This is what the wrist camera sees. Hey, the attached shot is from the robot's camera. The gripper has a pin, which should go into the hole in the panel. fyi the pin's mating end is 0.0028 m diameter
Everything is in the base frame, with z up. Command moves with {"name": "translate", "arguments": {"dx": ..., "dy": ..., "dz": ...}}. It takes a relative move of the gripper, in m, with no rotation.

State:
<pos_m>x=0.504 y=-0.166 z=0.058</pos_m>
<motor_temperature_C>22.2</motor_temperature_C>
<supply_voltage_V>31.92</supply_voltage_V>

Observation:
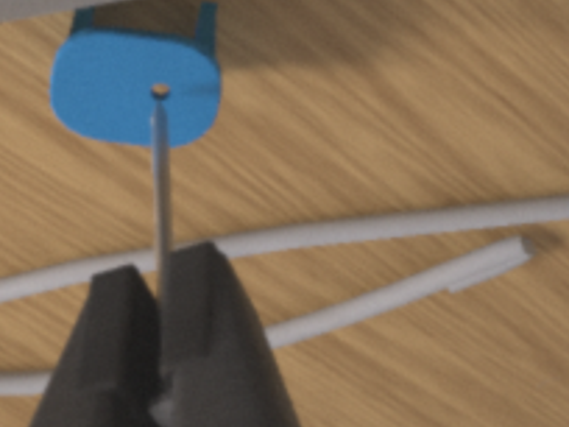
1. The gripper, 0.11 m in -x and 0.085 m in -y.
{"name": "translate", "arguments": {"dx": -0.110, "dy": -0.085, "dz": 0.000}}

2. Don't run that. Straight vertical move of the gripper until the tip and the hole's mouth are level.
{"name": "translate", "arguments": {"dx": 0.000, "dy": 0.000, "dz": -0.002}}
